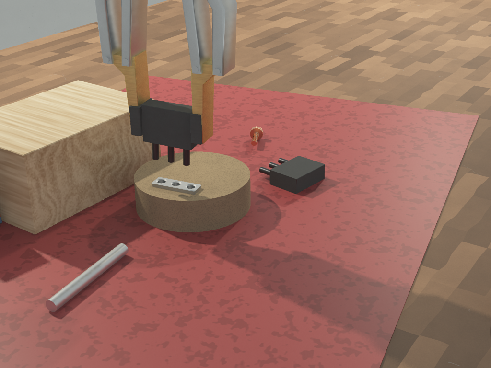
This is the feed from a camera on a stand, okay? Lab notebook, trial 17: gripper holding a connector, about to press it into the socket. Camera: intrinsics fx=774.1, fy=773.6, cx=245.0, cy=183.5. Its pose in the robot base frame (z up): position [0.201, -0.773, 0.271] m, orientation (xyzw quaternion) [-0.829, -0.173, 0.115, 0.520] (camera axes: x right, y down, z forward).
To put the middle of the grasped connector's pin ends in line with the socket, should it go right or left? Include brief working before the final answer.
Bottom at [171, 161], socket at [176, 183]
Gap along the axis ≈ 18.7 mm
Pushed straight in, it lands at [172, 185]
Its miss has a component of 3.7 px left
Scale that way ≈ 1.39 px/mm
Offset = 3.7 / 1.39 = 2.7 mm
=> right

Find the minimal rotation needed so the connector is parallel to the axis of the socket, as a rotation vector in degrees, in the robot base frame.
[0, -3, 0]

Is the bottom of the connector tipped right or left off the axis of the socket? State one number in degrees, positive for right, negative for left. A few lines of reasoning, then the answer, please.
Bottom at [171, 161]
30 mm back along its center line: [170, 122]
If it were straight, that would be at [168, 121]
The difference has a component of 1.6 px right
At about 1.45 px/mm, that's 1.6 / 1.45 = 1.1 mm
Its top leans asin(1.1 / 30) = 2° that way, so its bottom points left
=> -2

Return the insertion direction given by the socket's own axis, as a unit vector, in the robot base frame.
[0.00, 0.00, -1.00]

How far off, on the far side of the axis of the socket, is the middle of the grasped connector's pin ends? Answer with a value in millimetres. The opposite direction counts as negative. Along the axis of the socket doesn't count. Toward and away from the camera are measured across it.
-2.3

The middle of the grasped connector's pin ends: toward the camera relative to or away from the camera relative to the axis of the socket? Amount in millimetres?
2.3 mm toward

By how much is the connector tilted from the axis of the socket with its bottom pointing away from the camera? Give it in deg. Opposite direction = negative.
1

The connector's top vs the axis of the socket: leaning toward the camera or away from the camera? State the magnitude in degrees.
1° toward
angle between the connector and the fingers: 3°
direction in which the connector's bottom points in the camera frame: [-0.03, 0.89, 0.45]
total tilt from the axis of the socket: 3°
